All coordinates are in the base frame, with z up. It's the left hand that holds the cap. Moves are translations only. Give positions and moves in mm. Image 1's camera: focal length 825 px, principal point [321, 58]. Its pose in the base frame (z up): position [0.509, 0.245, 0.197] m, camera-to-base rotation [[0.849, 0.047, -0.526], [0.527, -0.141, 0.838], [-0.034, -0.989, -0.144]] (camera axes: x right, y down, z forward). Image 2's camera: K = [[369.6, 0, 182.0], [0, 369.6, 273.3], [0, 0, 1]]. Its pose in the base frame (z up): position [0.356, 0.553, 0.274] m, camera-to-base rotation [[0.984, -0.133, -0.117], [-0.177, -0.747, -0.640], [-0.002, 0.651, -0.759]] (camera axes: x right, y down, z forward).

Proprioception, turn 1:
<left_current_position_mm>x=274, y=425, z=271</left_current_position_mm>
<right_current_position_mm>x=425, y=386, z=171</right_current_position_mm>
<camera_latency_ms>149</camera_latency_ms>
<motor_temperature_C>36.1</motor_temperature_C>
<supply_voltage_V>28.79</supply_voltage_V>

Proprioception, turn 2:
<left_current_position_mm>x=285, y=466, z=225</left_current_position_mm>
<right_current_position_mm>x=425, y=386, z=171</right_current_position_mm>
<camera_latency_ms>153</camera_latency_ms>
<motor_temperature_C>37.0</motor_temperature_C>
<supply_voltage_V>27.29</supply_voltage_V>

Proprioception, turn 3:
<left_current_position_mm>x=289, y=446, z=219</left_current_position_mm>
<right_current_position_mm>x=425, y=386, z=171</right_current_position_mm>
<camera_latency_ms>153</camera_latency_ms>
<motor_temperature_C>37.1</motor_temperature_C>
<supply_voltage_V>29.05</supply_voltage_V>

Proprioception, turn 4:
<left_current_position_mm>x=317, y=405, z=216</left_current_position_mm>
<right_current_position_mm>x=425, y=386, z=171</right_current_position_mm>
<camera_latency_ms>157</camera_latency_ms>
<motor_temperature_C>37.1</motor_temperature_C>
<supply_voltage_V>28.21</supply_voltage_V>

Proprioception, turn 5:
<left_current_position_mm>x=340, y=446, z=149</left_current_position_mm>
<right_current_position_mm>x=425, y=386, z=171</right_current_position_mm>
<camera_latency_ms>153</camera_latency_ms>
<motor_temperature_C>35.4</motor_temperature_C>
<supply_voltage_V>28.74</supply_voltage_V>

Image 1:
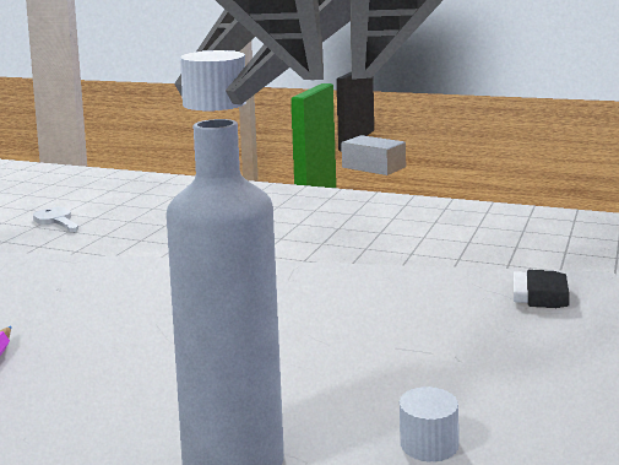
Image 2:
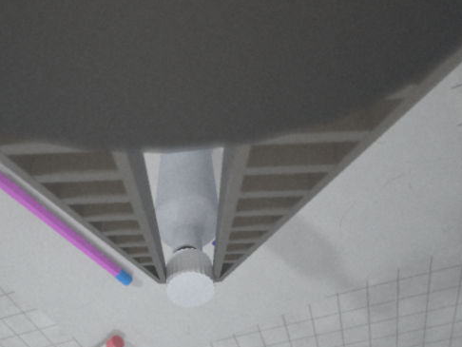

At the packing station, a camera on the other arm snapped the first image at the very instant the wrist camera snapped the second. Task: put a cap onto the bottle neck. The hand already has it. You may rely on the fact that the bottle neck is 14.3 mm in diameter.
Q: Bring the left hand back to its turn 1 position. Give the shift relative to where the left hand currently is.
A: x=-66, y=-21, z=122
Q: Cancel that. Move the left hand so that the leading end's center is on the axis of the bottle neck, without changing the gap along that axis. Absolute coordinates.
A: x=339, y=447, z=149
